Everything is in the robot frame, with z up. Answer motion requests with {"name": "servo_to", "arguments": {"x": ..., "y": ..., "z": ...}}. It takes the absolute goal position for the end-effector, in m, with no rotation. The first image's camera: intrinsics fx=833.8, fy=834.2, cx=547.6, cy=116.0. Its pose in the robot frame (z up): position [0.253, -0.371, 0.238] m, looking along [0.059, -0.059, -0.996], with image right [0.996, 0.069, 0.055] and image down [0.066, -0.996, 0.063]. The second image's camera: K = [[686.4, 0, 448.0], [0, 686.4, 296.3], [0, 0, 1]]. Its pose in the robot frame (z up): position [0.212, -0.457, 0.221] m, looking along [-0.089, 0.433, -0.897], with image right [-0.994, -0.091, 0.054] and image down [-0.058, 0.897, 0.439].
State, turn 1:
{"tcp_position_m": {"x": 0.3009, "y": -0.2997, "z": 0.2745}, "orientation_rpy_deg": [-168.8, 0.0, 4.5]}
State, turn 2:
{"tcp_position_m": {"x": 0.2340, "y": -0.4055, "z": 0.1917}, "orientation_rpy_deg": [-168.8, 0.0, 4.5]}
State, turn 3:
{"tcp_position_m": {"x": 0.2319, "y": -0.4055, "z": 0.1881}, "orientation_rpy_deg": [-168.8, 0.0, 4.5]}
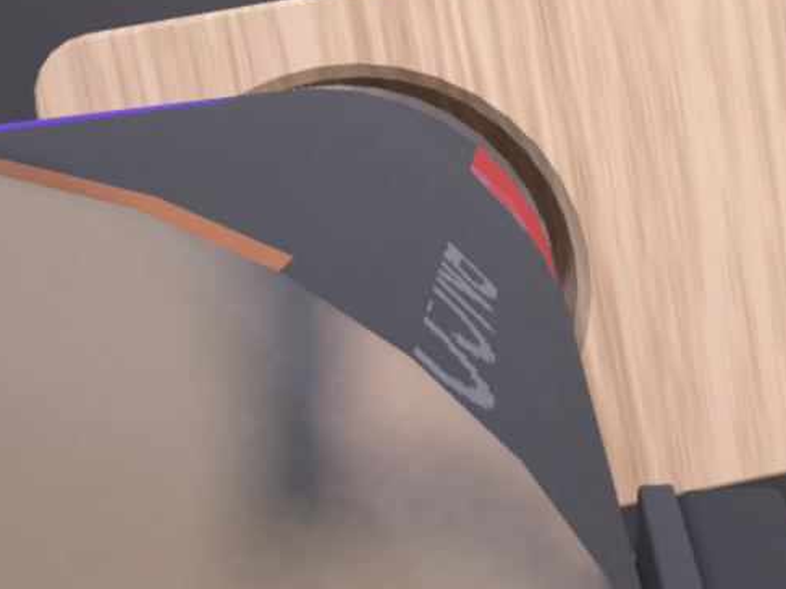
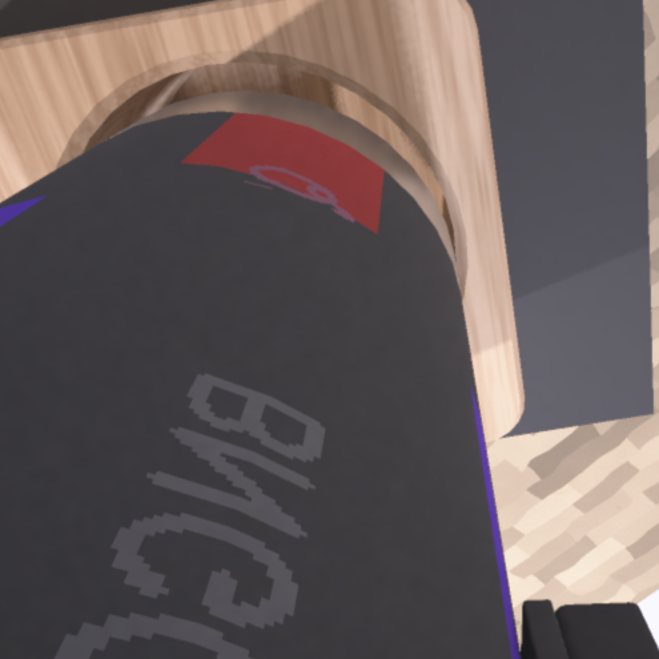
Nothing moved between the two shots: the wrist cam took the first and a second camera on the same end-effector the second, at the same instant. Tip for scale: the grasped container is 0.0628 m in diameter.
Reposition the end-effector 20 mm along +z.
{"name": "servo_to", "arguments": {"x": 0.2319, "y": -0.4055, "z": 0.2081}}

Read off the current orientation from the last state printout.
[-168.8, 0.0, 4.5]

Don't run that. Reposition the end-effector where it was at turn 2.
{"name": "servo_to", "arguments": {"x": 0.2340, "y": -0.4055, "z": 0.1917}}
